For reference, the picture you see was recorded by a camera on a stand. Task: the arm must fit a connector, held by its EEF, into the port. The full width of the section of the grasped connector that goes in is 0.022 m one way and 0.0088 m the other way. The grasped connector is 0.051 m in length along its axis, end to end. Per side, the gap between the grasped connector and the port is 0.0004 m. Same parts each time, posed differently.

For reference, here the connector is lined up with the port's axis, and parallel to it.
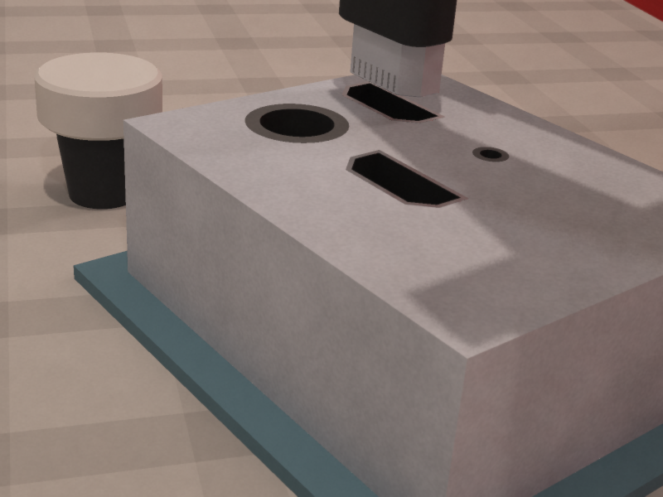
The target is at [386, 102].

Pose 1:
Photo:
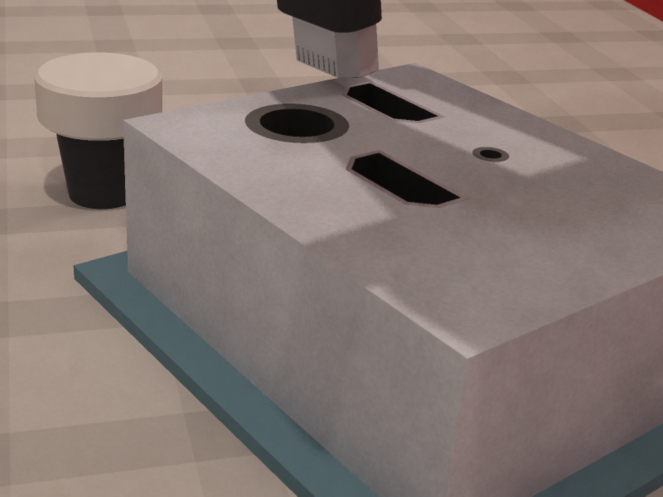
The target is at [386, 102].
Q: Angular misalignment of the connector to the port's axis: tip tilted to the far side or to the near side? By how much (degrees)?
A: 4° to the far side
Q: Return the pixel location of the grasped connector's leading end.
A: [332, 64]

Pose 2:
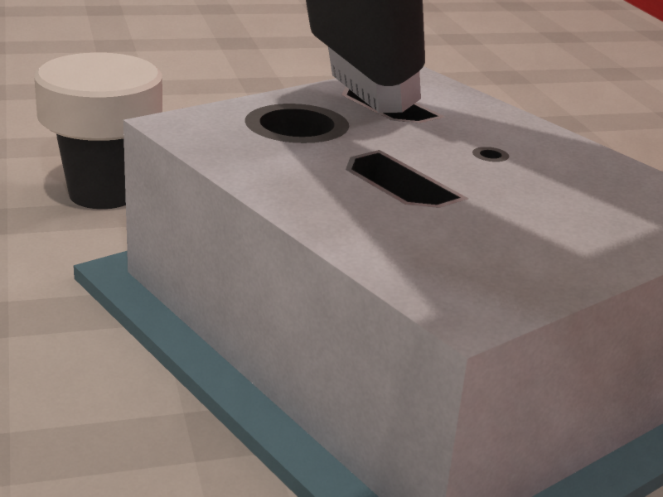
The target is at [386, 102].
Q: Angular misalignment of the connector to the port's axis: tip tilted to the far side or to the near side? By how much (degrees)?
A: 27° to the far side
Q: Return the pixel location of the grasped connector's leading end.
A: [371, 83]

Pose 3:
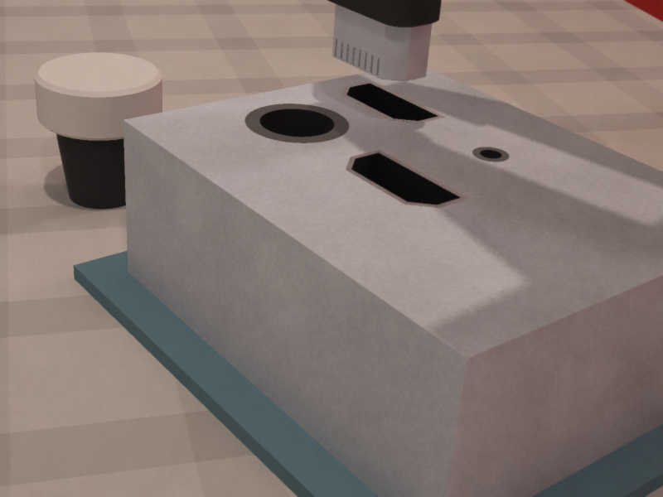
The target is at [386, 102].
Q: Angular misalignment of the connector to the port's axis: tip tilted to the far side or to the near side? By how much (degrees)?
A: 0°
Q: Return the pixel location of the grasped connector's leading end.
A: [372, 64]

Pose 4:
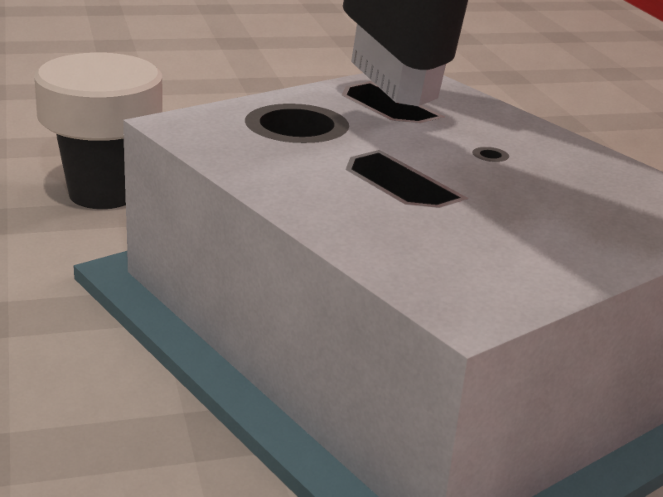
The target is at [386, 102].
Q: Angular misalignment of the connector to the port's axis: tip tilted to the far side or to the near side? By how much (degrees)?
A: 18° to the far side
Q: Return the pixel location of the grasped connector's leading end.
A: [389, 76]
